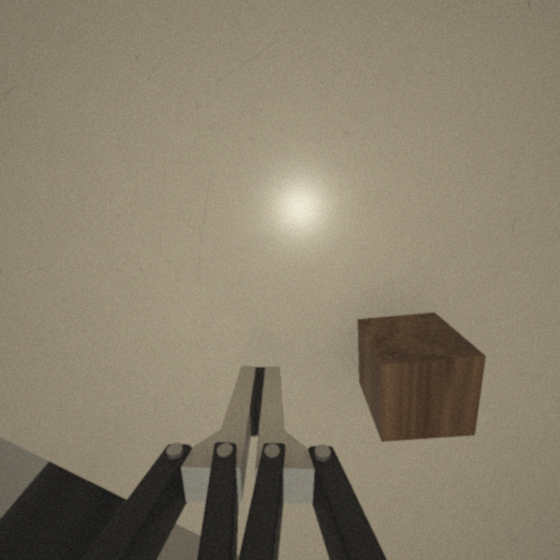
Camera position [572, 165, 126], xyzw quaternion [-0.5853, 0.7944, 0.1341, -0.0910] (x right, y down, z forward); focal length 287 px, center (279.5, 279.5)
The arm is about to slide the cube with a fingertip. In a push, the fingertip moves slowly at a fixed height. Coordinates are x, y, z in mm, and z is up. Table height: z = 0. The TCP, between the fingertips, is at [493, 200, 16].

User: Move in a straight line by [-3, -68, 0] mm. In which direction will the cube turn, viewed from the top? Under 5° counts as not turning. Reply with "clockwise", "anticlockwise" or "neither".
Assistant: clockwise
